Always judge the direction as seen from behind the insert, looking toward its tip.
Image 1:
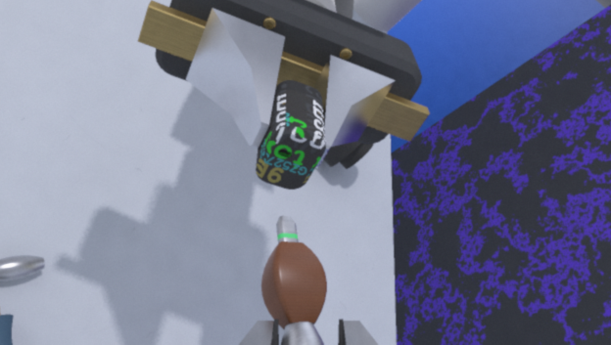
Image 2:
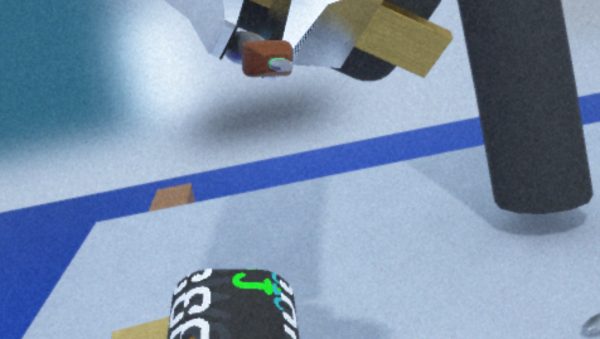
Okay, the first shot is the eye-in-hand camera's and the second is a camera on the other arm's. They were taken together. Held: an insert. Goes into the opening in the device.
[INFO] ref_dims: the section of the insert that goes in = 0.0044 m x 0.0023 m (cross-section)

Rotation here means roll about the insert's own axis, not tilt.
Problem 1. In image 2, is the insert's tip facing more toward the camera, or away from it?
toward
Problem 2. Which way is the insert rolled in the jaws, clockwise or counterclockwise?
clockwise
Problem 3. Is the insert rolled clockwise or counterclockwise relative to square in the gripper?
clockwise
